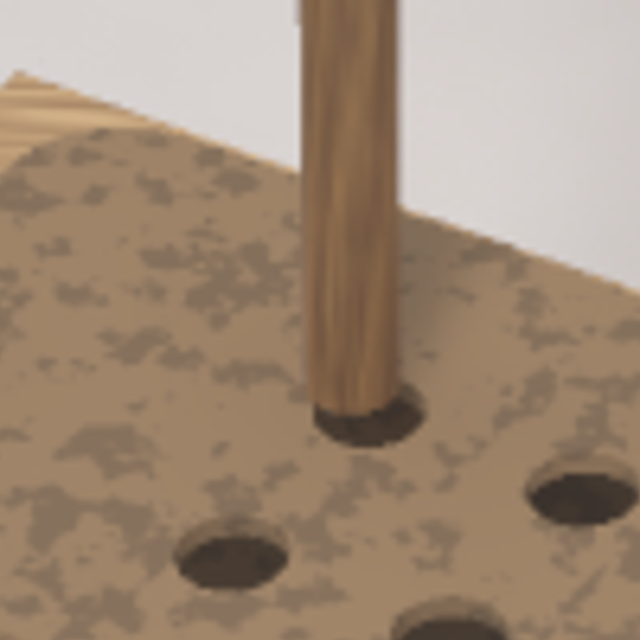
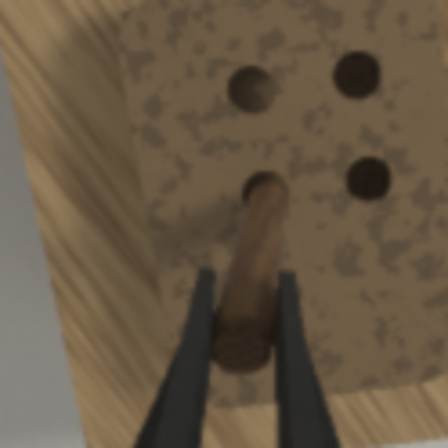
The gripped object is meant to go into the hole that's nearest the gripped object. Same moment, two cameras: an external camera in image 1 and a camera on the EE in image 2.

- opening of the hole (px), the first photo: (369, 411)
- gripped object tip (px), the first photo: (351, 394)
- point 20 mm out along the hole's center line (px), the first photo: (360, 248)
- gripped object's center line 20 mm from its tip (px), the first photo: (350, 225)
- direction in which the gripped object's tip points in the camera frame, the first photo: [-0.04, 0.82, 0.57]
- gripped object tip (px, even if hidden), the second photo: (269, 202)
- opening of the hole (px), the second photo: (265, 194)
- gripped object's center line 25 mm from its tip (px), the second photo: (262, 233)
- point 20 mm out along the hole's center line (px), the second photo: (266, 217)
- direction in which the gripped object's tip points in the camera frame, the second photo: [0.04, -0.26, 0.97]
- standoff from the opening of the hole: 2 mm
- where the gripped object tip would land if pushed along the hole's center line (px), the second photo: (269, 200)
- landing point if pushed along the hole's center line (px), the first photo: (352, 408)
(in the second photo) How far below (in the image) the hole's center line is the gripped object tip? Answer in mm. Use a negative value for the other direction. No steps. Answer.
2
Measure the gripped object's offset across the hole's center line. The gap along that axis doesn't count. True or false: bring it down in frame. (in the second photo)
False
